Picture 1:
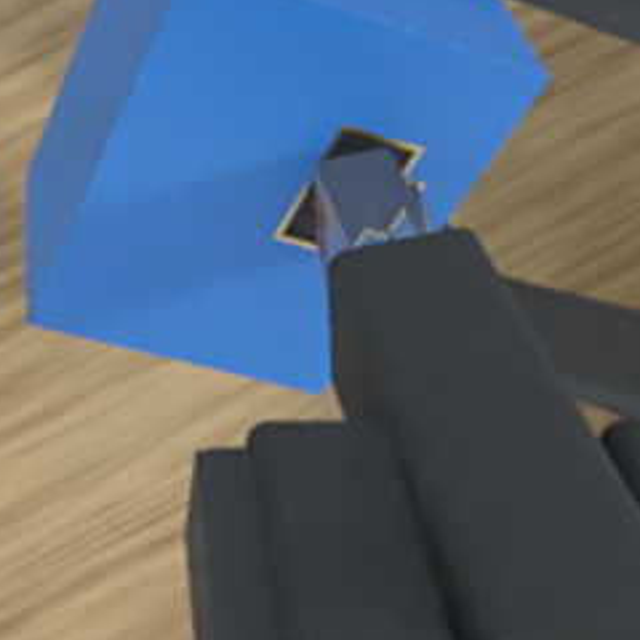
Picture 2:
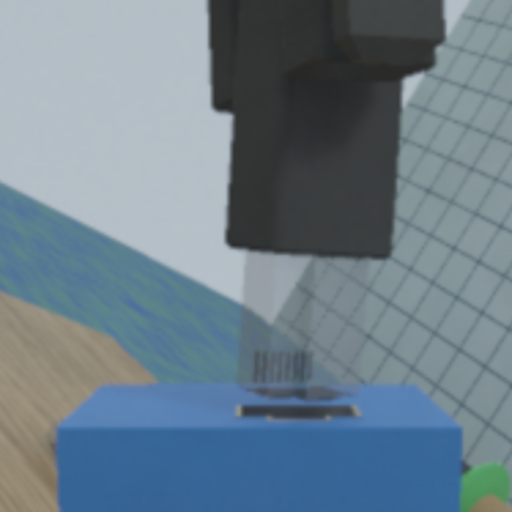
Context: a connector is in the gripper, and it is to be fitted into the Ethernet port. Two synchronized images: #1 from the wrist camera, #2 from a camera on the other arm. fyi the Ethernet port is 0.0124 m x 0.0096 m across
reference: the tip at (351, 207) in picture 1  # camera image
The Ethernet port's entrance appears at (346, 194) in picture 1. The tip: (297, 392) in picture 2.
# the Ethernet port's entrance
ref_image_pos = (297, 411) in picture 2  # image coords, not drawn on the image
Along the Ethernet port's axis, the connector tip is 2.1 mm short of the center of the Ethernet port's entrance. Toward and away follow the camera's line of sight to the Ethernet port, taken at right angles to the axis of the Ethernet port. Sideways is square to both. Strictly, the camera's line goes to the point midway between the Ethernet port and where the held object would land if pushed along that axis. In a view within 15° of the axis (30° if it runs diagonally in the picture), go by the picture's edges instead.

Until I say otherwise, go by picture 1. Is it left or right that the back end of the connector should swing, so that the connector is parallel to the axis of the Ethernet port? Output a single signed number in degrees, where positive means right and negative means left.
-4
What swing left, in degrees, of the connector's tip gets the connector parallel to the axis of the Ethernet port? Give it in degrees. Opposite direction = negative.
-4
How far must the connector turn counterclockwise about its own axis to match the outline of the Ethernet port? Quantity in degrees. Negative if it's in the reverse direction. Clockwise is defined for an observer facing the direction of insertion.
-30
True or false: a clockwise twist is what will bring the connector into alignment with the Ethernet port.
True
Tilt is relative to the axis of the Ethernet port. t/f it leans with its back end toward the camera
true
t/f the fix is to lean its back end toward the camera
false
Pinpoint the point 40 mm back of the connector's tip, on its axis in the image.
(511, 549)
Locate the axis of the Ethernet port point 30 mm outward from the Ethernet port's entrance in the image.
(429, 434)
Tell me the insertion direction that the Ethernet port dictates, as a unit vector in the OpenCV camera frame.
[-0.03, -0.70, 0.71]
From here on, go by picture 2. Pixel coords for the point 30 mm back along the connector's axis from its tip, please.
(316, 114)
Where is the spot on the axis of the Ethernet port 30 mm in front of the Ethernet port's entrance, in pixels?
(298, 134)
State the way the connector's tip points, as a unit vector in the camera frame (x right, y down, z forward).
[-0.06, 0.98, 0.20]
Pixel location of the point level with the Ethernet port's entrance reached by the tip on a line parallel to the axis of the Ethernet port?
(297, 411)
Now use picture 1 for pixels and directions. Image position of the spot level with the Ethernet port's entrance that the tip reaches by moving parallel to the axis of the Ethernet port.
(346, 194)
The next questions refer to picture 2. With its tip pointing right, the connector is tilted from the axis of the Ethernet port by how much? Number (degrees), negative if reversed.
-4
